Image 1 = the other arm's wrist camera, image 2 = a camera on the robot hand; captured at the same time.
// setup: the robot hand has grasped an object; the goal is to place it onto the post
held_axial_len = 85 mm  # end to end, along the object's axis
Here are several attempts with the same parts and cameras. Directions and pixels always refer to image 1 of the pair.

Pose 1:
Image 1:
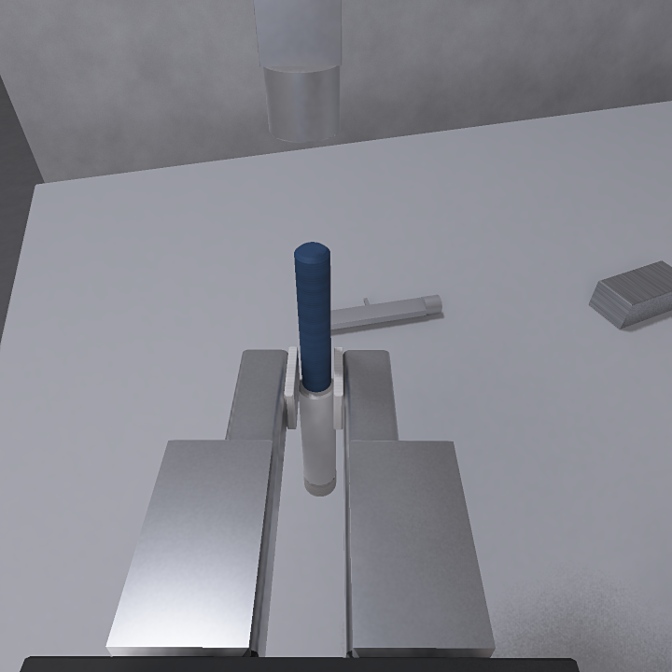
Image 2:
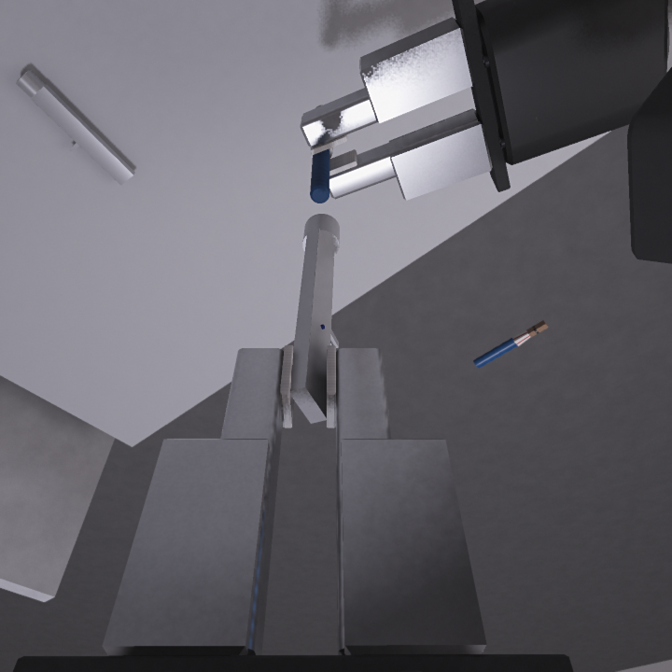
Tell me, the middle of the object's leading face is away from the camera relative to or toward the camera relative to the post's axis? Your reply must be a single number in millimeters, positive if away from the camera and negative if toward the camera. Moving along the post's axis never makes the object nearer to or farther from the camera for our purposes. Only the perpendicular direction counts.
-1
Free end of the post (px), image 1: (312, 249)

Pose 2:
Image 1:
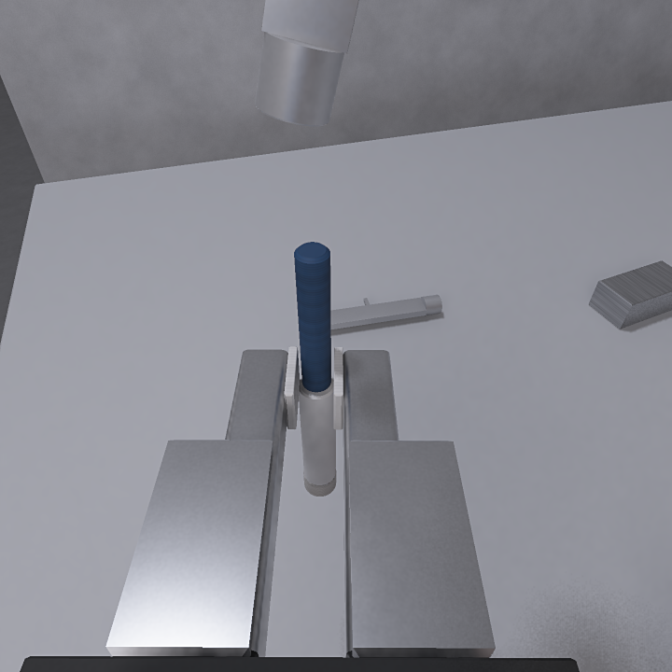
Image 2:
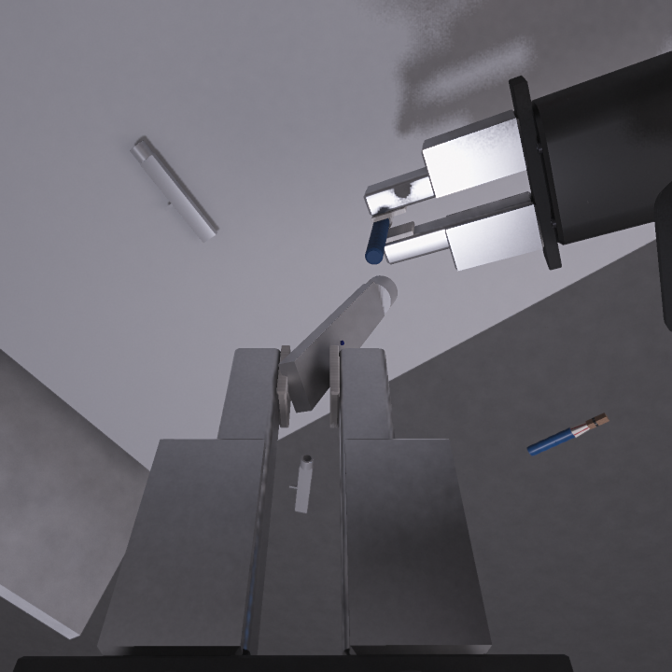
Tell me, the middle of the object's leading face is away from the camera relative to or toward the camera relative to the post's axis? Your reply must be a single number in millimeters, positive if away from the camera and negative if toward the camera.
-5
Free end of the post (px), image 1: (312, 249)

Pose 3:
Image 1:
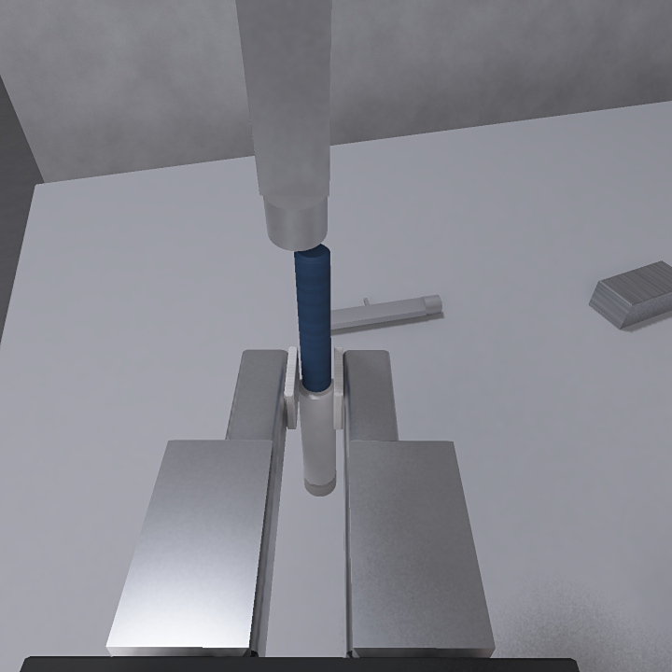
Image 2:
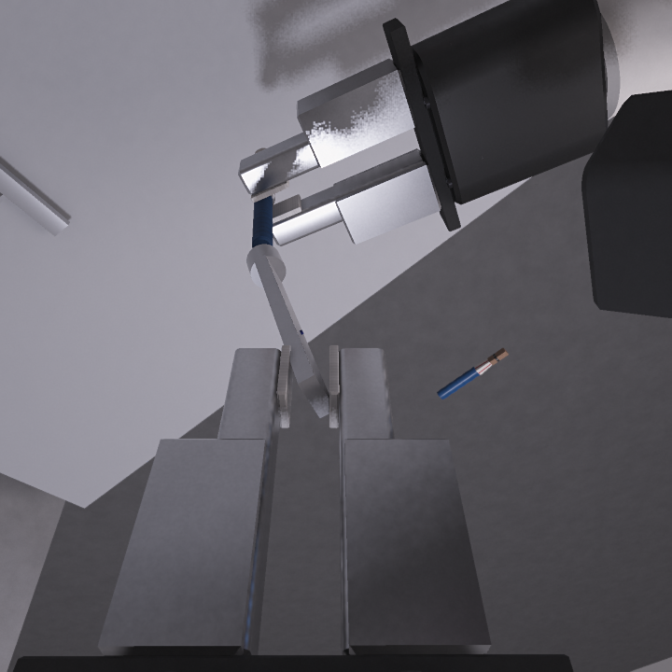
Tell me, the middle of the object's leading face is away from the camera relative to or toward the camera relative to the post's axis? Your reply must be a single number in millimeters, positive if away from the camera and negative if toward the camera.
1
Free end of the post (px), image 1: (312, 249)
